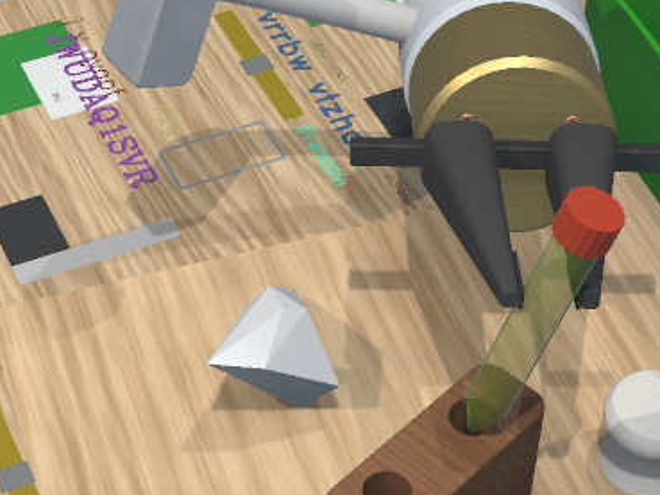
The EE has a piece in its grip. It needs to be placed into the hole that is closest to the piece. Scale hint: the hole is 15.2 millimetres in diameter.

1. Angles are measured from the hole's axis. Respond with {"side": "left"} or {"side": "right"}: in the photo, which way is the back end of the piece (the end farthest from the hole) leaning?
{"side": "right"}

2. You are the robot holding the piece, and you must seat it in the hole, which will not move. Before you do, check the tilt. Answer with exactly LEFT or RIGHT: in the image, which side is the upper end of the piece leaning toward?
RIGHT

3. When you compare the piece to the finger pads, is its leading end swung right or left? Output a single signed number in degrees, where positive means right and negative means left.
-14

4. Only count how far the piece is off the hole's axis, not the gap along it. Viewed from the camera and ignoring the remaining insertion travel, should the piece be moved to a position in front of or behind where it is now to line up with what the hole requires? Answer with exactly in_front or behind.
behind

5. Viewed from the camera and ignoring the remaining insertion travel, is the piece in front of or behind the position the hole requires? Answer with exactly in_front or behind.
in_front
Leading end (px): (473, 427)
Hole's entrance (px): (472, 416)
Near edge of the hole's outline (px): (470, 435)
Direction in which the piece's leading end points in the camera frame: [-0.28, 0.69, 0.67]

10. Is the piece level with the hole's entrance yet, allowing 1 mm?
Yes
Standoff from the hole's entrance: 0.6 mm
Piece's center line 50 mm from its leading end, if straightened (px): (486, 318)
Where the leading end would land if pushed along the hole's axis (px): (473, 428)
